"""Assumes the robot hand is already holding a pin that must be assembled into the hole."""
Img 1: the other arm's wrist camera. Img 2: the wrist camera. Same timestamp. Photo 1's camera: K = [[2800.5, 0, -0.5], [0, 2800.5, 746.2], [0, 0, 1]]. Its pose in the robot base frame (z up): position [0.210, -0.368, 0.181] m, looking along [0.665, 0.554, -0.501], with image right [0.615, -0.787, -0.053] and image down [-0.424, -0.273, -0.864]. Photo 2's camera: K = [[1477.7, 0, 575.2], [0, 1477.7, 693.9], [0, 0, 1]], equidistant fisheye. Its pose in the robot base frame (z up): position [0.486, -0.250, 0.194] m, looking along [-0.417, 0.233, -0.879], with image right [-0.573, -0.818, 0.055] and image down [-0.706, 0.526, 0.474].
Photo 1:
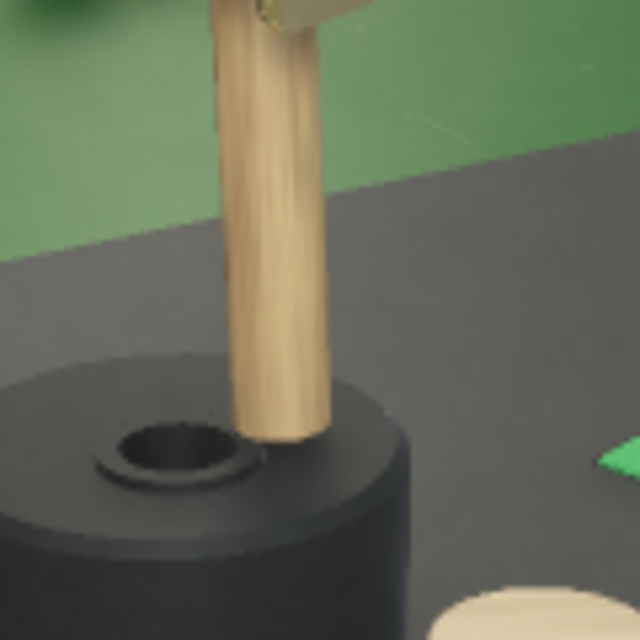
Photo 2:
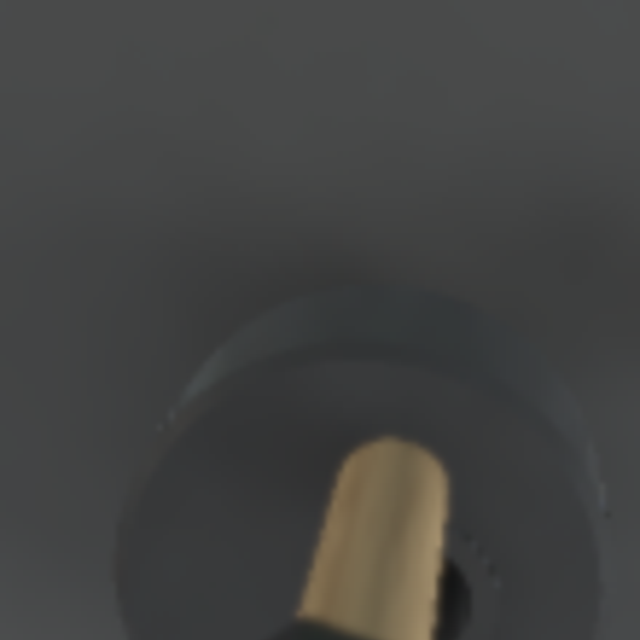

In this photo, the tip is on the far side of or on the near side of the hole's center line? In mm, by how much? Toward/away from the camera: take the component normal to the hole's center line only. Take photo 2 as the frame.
Near side, 12.3 mm
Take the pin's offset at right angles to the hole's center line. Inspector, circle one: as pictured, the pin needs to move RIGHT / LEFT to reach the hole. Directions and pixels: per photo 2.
Right
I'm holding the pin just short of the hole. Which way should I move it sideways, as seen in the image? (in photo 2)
Right.
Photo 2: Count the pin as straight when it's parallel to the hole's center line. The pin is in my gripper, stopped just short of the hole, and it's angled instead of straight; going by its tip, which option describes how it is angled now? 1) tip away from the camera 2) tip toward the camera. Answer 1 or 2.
2
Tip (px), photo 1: (282, 421)
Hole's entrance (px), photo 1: (178, 446)
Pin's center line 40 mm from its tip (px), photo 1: (266, 63)
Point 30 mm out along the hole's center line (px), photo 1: (171, 181)
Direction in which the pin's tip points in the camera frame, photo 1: [0.09, 0.87, 0.49]
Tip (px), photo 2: (392, 490)
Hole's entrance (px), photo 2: (409, 603)
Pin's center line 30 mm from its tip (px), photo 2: (364, 631)
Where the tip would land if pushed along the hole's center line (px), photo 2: (392, 489)
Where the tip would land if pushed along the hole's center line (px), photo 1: (282, 424)
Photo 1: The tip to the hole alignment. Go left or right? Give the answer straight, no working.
Left
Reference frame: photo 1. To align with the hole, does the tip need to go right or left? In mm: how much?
Left, 11.4 mm
